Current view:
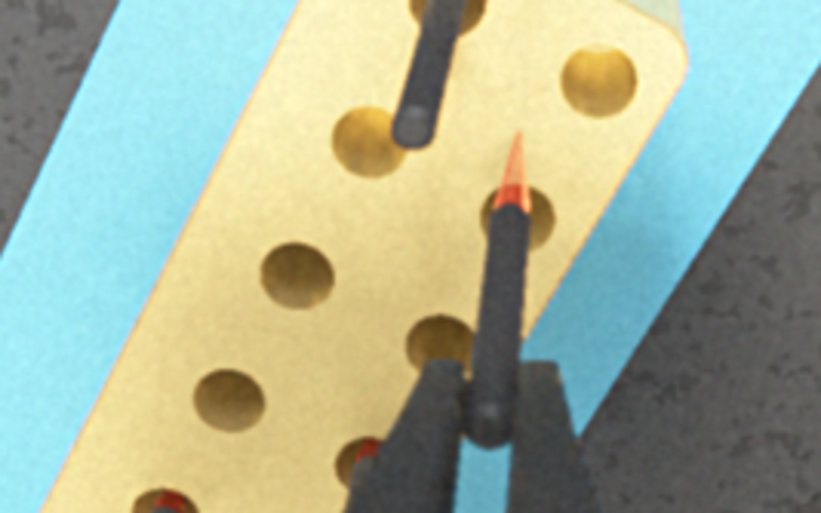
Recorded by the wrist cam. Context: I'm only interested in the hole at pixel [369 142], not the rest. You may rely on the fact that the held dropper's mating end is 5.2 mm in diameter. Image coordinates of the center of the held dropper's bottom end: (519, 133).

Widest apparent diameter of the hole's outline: 79 px
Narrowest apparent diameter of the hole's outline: 73 px
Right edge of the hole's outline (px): (408, 151)
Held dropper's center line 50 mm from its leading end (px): (505, 268)
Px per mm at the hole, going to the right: 6.6
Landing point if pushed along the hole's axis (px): (519, 125)

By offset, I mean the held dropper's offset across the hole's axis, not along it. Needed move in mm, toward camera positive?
-8 mm

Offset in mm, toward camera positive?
8 mm
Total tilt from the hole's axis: 0.0 degrees
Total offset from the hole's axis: 23 mm
